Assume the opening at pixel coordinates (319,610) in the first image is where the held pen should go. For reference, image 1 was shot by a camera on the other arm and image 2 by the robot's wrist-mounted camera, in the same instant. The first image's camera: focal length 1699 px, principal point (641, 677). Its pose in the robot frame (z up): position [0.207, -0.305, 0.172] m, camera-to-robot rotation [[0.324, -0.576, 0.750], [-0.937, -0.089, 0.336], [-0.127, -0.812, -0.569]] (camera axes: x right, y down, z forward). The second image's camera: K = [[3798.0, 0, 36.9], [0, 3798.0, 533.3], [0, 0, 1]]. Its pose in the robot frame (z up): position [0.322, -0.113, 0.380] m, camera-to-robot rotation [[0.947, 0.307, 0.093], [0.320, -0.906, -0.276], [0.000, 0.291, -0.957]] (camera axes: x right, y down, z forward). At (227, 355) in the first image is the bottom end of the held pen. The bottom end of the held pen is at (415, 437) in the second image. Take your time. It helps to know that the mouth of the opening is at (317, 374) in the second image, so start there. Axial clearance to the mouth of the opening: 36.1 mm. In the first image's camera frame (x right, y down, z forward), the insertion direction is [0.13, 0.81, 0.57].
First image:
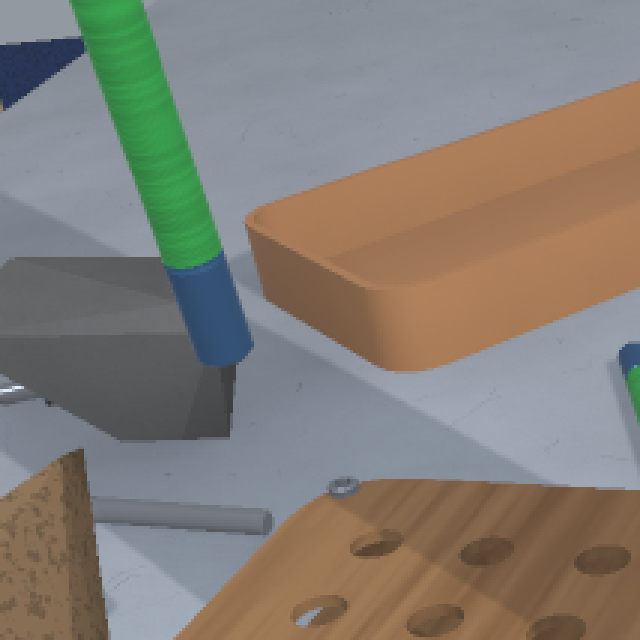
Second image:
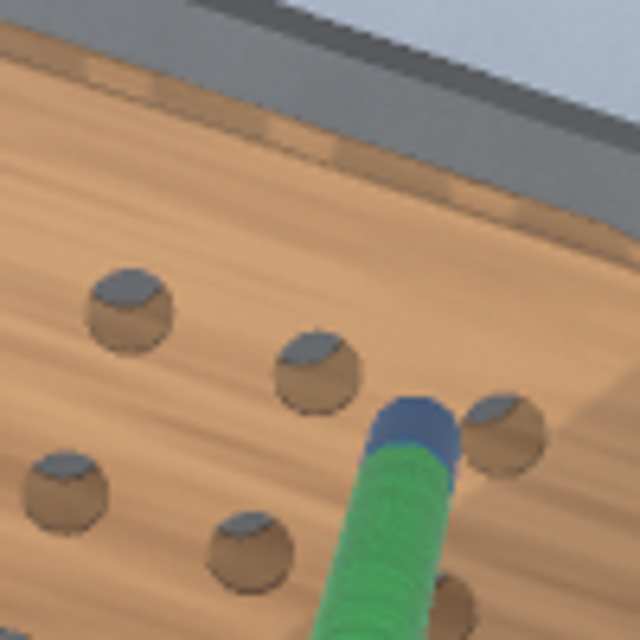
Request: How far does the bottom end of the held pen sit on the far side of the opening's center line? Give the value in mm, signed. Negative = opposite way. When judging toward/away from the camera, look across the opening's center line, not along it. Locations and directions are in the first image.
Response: 6.2
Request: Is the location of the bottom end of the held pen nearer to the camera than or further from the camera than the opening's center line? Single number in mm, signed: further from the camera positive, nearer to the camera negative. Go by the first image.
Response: 6.2
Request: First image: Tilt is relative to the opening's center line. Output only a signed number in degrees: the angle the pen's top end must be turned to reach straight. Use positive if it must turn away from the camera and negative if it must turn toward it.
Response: 9
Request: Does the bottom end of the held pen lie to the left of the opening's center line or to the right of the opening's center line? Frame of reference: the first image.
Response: Left
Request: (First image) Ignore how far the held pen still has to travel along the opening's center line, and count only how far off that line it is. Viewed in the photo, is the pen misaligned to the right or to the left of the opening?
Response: Left
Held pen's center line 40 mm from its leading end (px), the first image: (123, 51)
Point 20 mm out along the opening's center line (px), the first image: (283, 482)
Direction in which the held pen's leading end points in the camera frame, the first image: [0.12, 0.71, 0.69]
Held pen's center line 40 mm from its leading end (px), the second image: (378, 592)
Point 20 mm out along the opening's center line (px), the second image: (334, 434)
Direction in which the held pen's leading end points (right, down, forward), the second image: [0.16, -0.29, 0.94]
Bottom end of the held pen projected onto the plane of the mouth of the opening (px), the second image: (377, 328)
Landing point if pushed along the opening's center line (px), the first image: (296, 593)
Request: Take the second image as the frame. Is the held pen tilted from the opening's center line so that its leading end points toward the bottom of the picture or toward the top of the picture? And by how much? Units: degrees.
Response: 0°
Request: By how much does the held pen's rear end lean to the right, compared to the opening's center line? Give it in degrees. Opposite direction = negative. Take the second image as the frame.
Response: -9
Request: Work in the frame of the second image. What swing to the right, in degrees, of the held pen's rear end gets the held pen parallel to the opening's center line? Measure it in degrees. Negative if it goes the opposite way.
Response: 9
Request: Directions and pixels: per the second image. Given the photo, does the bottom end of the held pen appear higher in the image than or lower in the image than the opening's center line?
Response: Higher
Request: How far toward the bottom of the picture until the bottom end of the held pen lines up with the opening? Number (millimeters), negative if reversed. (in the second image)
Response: 4.2
